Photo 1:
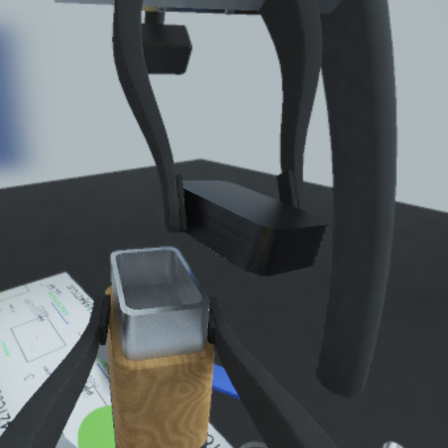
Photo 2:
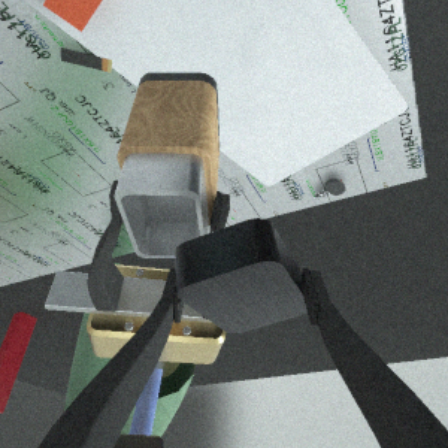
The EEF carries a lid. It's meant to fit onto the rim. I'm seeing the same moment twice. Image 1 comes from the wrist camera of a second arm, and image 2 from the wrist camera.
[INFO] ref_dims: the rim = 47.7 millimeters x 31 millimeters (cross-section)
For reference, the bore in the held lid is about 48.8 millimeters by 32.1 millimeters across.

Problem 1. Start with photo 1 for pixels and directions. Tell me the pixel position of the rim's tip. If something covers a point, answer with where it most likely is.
(154, 274)
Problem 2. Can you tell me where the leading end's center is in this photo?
(234, 238)
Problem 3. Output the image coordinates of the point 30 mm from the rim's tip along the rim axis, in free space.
(155, 202)
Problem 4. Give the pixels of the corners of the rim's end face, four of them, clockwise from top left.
(109, 251), (176, 246), (214, 306), (122, 317)
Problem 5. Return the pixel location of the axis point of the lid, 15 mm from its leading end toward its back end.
(243, 202)
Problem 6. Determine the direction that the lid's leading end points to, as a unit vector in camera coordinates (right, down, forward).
[-0.16, 0.94, 0.31]
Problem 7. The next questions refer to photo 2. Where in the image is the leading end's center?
(243, 262)
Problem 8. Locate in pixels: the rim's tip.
(164, 228)
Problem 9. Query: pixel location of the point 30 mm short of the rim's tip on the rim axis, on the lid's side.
(153, 300)
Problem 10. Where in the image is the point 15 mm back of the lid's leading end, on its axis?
(249, 300)
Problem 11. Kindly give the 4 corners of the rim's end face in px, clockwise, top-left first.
(111, 189), (199, 190), (206, 258), (137, 258)
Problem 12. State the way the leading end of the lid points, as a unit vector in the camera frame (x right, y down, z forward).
[-0.15, -0.75, 0.65]
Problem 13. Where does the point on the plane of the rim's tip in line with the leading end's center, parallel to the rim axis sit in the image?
(243, 231)
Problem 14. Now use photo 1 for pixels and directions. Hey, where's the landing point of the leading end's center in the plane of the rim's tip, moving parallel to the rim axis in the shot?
(231, 270)
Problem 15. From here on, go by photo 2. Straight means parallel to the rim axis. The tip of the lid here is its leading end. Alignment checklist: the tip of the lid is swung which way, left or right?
left
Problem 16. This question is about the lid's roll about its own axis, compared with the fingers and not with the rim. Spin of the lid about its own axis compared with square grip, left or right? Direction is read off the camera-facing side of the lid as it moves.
left
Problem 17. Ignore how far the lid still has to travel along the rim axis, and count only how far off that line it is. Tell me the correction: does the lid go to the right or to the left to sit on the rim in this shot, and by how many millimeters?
To the left, 31.4 millimeters
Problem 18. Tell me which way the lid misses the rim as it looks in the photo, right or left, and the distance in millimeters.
Right, 31.4 millimeters
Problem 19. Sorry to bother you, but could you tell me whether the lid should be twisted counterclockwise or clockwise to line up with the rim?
Clockwise
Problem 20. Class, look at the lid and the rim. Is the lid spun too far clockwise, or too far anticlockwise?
anticlockwise
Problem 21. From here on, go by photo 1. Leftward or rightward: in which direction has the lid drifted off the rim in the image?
Rightward
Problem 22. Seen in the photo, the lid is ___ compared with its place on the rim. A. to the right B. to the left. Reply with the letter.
A
